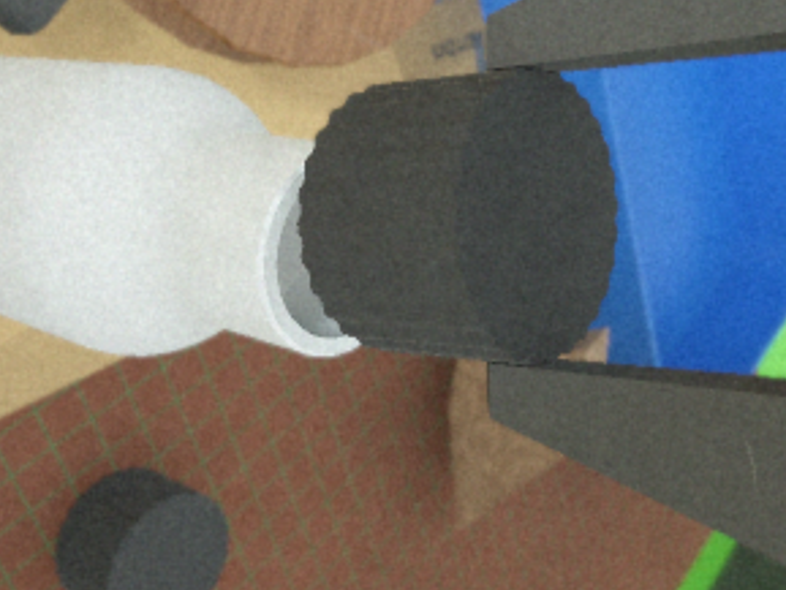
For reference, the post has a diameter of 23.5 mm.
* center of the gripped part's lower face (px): (396, 216)
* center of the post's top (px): (344, 251)
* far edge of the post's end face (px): (411, 262)
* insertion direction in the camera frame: [-0.80, -0.10, 0.60]
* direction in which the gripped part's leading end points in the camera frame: [-0.81, 0.03, 0.58]
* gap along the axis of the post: 5.1 mm
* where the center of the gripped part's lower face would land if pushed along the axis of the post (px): (363, 210)

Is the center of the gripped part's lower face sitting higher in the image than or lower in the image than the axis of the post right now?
higher

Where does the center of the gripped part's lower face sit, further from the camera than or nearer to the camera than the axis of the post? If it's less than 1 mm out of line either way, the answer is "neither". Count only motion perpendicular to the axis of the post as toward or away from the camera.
further

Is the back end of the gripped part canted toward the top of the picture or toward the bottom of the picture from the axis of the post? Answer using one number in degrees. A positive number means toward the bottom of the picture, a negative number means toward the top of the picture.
-8
